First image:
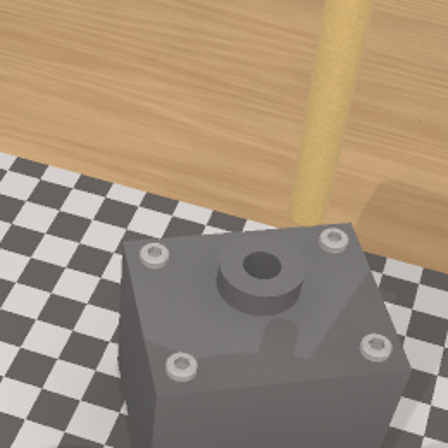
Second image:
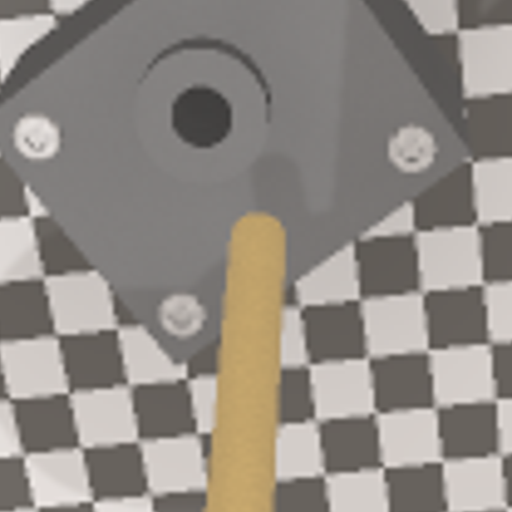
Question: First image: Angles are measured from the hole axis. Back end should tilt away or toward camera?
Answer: away
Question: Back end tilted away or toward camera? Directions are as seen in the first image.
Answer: toward
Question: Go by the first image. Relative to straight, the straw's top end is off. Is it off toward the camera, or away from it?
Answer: toward
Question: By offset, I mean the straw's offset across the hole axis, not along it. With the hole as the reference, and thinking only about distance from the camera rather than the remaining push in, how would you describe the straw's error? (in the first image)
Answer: Closer to the camera than the target
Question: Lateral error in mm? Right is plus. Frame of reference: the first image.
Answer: 5.8 mm
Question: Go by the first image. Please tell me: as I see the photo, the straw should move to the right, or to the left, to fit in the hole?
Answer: To the left
